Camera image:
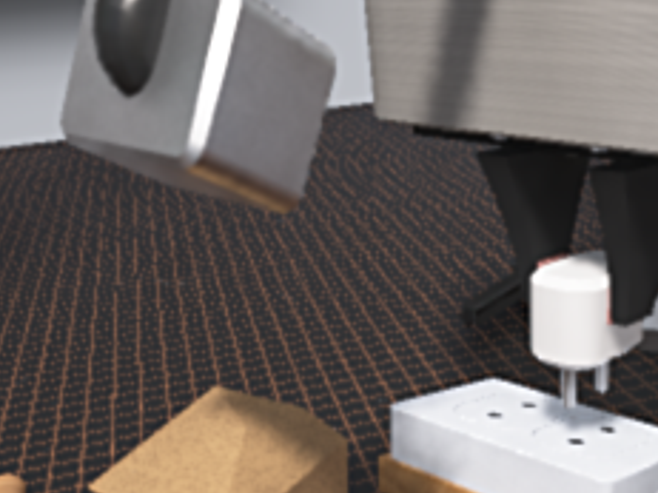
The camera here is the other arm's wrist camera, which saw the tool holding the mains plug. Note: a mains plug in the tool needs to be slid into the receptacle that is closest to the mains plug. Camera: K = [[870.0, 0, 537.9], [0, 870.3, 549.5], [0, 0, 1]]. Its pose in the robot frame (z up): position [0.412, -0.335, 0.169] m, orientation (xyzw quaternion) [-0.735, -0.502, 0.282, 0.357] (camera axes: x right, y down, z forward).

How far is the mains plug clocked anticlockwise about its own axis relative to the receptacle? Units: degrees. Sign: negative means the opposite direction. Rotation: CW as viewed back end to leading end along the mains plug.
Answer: 0
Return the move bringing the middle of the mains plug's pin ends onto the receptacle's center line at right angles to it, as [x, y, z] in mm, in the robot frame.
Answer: [2.7, 2.7, -0.2]
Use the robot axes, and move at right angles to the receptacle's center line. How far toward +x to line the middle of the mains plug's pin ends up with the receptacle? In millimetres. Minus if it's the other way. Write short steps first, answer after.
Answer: Move to the right ≈ 3.6 mm, along [0.42, 0.90, -0.12]
Move away from the viewer ≈ -1.3 mm, along [-0.90, 0.40, -0.18]
x: 3.6 × 0.42 + -1.3 × -0.9 = 2.7 mm
So: 2.7
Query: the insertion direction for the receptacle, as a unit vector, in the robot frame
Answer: [0.11, -0.18, -0.98]
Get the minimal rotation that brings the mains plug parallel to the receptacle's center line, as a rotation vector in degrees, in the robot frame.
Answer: [-6, -5, 0]
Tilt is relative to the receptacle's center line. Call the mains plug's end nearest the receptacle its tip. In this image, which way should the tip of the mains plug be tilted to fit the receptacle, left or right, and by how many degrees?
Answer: Left, 4 degrees
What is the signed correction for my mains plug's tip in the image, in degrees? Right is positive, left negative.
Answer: -4°
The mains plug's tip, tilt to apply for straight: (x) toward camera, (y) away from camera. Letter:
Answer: x
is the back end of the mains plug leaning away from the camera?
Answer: no
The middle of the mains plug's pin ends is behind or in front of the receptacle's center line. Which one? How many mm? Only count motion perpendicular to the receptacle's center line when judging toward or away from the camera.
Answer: Unclear from this view: probably between 1.0 mm in front and 12.0 mm behind. I'd look again from closer, or from another side.
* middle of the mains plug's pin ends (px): (585, 397)
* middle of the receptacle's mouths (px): (592, 435)
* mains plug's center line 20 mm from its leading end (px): (587, 340)
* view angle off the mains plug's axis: 67°
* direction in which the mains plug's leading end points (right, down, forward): [0.00, 0.84, 0.54]
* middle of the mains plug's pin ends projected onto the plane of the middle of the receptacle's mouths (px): (582, 433)
